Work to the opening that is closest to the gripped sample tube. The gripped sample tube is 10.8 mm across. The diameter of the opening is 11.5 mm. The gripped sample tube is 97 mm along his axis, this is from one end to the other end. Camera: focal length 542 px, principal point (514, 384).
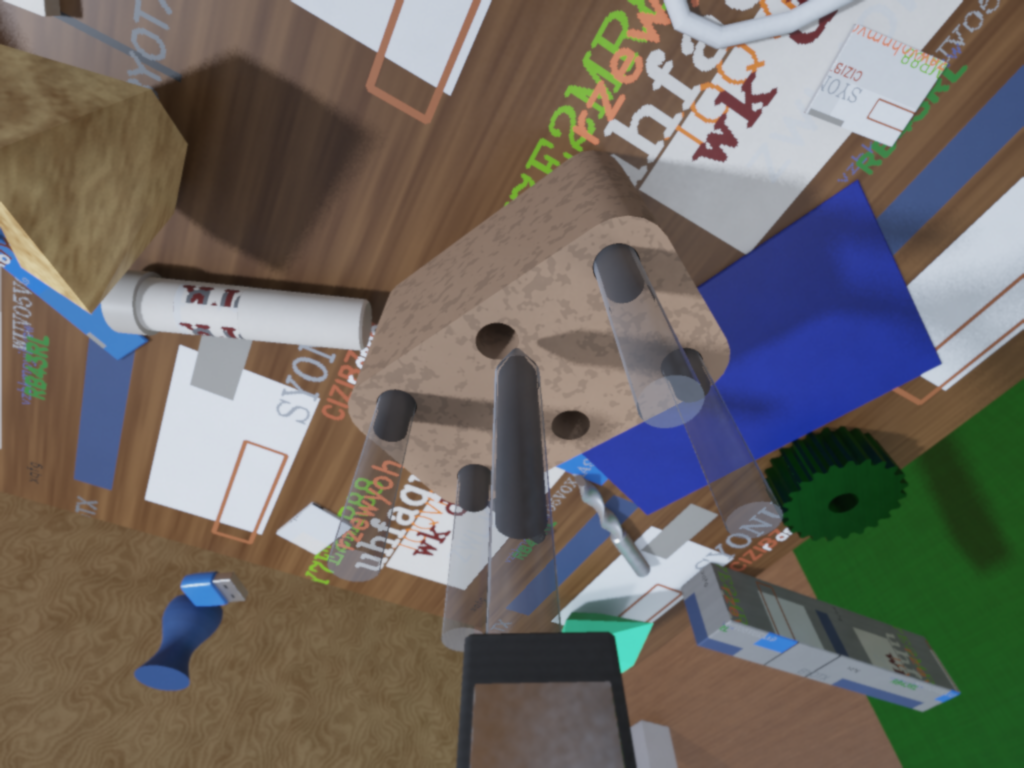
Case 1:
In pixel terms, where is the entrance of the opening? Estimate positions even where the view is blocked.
(497, 341)

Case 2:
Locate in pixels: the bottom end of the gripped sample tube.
(516, 352)

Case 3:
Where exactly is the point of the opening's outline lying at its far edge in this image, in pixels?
(497, 359)

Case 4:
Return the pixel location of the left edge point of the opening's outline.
(475, 341)

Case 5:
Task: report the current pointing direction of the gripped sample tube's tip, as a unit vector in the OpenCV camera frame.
[-0.01, -0.59, 0.81]

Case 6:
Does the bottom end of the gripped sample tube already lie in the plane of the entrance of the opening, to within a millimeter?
No

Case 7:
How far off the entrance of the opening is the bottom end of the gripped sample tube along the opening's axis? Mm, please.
6.3 mm

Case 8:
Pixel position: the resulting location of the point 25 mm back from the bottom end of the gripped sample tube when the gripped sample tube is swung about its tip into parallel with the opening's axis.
(518, 415)

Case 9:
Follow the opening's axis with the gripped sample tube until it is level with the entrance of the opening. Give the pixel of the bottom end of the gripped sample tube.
(516, 339)

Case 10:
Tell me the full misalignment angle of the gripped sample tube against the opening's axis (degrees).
0
